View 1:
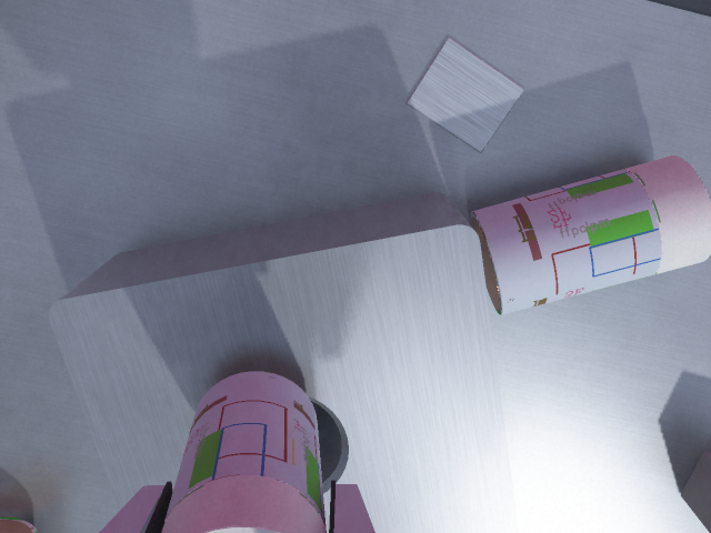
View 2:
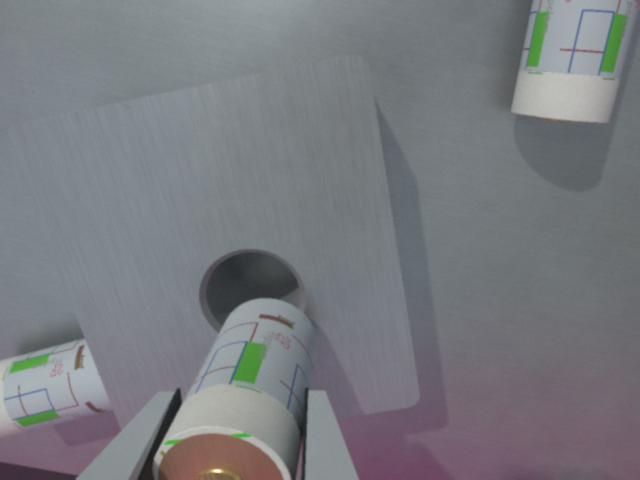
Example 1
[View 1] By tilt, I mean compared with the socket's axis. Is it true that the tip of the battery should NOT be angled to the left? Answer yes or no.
yes
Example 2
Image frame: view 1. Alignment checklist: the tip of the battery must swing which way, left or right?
right
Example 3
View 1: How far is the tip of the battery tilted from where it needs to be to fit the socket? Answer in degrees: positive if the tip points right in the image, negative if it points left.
-4.8°
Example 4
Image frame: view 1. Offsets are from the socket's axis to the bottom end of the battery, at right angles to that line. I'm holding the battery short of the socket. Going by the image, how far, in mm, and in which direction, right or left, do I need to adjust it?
8.8 mm, right
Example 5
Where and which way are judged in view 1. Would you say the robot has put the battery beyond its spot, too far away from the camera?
No
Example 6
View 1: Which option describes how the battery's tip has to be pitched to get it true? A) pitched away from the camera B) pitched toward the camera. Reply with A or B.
B
